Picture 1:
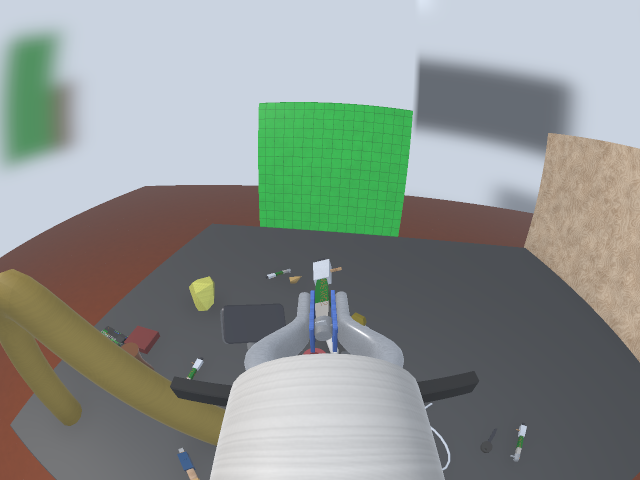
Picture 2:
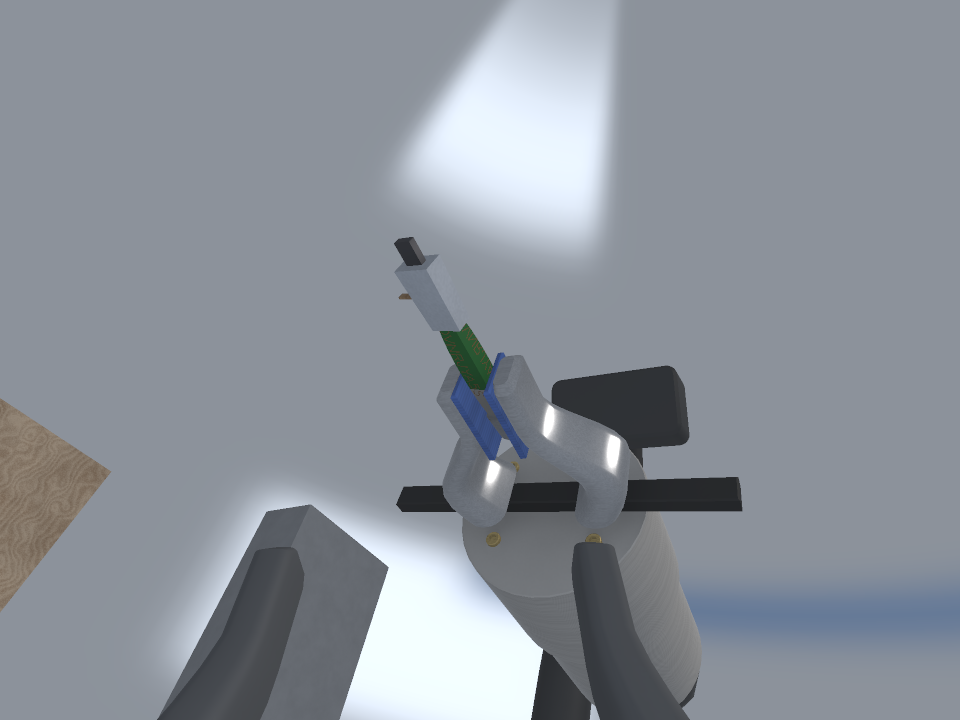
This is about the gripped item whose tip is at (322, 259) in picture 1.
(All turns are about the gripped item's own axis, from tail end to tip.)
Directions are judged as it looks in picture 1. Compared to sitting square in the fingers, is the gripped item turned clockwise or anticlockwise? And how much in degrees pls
14° anticlockwise
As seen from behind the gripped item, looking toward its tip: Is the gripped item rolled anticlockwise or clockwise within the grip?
anticlockwise
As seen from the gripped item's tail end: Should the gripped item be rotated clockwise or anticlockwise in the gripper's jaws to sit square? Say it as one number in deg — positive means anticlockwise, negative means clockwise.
-14
